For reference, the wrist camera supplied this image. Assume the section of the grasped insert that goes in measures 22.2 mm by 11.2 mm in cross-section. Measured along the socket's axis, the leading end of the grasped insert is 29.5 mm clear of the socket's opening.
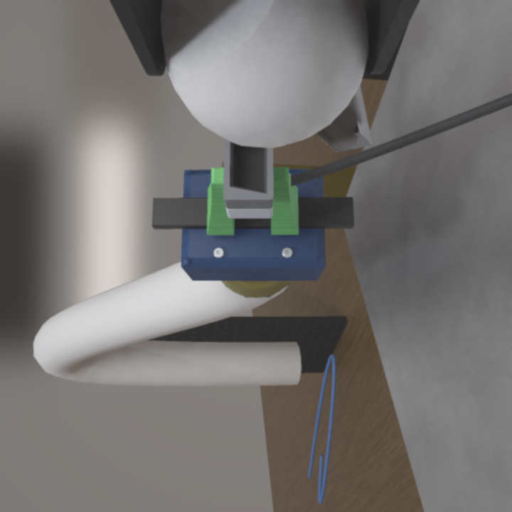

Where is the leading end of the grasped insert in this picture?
[353, 125]
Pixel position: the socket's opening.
[248, 161]
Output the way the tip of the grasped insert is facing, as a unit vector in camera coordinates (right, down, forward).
[0.57, 0.21, 0.79]
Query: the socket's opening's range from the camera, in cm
19.0 cm
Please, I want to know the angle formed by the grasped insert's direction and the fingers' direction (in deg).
34°
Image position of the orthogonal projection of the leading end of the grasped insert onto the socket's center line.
[245, 123]
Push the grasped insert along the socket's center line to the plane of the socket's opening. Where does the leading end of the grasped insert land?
[339, 162]
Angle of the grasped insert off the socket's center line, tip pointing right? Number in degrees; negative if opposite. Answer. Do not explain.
34
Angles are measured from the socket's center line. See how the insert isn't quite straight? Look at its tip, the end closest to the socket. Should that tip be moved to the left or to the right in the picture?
Left
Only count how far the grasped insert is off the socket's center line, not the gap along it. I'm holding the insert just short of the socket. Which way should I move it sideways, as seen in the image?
Left.
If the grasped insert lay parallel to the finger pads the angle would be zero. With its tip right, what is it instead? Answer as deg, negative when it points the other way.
34
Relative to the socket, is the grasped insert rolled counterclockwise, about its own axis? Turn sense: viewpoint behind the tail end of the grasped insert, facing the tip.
Yes
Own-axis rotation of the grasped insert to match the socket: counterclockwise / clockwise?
Clockwise
